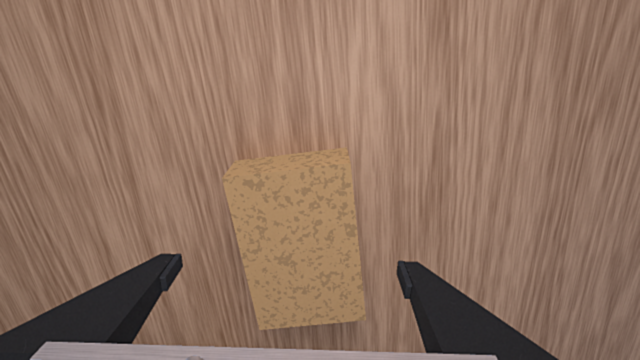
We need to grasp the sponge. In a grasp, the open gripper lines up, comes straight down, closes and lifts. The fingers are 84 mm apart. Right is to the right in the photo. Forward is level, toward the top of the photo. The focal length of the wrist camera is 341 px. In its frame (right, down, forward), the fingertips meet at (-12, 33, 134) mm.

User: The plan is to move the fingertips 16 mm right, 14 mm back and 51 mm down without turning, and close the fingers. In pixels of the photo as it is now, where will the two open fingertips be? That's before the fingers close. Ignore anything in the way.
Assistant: (250, 226) and (404, 231)

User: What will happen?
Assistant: A finger hits the sponge on the way in.

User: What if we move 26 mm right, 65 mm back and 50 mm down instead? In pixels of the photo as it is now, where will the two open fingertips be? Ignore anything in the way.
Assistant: (274, 303) and (415, 307)

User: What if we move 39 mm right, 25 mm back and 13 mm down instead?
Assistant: (287, 290) and (472, 296)

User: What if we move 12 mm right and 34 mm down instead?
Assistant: (235, 218) and (407, 223)

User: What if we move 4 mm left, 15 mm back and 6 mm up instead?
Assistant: (171, 300) and (385, 307)
